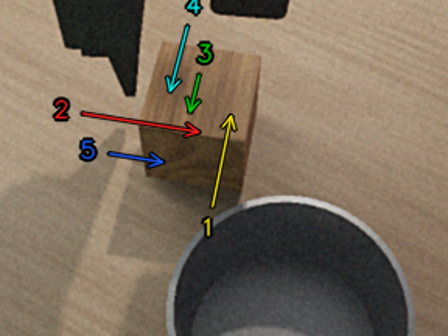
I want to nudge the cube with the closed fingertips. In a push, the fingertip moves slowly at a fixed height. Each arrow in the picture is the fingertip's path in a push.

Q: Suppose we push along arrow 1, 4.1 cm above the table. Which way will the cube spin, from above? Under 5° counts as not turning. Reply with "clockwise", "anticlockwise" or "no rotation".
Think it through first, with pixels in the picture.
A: The push goes from (212, 206) to (231, 116).
In the picture, it goes mostly up.
The center of mass is at (202, 117). Projected to the push's height, it's at (202, 109).
The push's line passes right of the center of mass.
Pushing up, right of the center of mass, turns it counterclockwise.
Answer: anticlockwise
